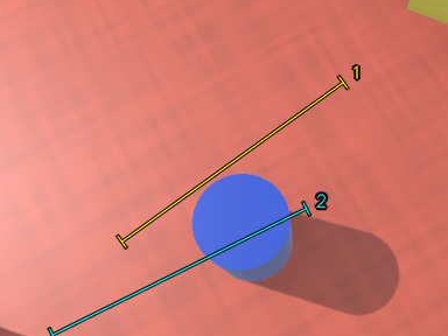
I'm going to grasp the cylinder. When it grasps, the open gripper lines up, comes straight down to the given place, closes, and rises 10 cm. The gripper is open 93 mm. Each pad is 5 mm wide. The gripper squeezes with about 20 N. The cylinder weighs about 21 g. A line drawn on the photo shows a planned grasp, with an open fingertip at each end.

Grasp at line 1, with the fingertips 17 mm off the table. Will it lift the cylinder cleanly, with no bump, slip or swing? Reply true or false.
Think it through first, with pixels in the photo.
Open fingertips: (121, 241) and (343, 82)
Way in: clear.
Between the pads: nothing. They close 6 mm to the side of it.
Answer: false
